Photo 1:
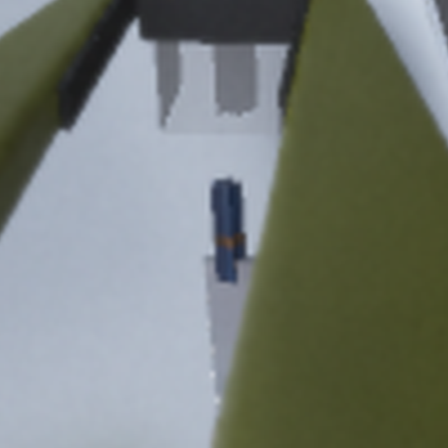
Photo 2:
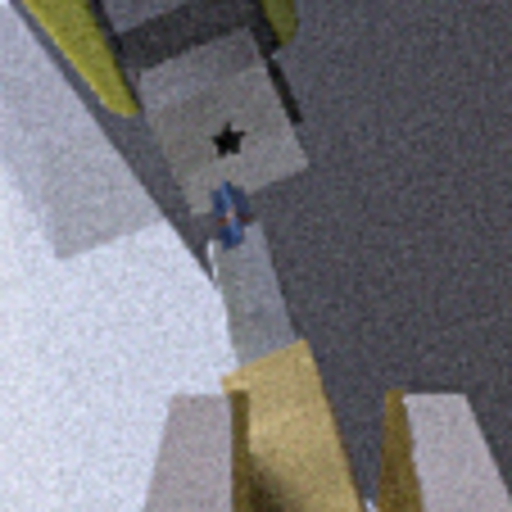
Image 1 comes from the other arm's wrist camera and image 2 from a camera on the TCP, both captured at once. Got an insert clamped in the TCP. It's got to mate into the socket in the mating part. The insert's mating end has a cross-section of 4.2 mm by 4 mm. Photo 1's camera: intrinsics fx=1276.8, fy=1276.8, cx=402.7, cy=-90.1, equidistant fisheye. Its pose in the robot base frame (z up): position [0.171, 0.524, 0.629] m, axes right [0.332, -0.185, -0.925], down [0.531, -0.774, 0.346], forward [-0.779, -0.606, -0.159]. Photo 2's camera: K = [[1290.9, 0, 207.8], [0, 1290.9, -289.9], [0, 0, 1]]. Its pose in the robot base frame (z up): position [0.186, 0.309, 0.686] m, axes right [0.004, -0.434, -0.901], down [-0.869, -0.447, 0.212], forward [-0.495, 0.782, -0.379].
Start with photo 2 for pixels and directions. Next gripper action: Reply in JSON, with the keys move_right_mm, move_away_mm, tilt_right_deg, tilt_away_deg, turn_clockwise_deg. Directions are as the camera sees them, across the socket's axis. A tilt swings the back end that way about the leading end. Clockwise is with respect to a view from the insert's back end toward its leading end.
{"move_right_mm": 2.0, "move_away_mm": -0.6, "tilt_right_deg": 0, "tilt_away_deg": 5, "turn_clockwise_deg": -2}
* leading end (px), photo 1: (224, 182)
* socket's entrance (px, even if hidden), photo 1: (236, 108)
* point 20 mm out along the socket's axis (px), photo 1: (243, 247)
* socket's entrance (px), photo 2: (228, 141)
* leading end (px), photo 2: (226, 194)
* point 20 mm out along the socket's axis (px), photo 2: (253, 230)
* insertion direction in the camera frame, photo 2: [-0.13, -0.19, 0.97]
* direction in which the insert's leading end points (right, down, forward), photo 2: [-0.11, -0.11, 0.99]
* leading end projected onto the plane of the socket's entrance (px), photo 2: (214, 149)
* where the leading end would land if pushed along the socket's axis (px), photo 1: (220, 107)
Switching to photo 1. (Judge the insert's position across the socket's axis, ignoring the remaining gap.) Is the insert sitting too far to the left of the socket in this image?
Yes
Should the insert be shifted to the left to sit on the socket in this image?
No
